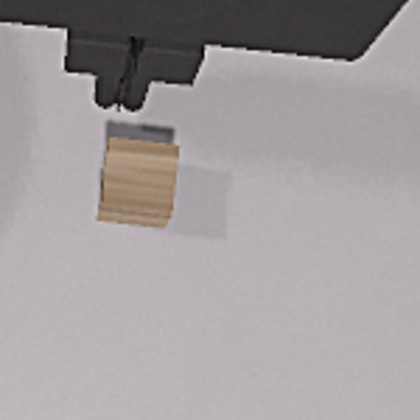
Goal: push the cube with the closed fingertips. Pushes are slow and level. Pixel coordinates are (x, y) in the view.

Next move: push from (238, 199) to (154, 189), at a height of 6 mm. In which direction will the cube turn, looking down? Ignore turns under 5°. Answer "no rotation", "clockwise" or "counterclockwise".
no rotation
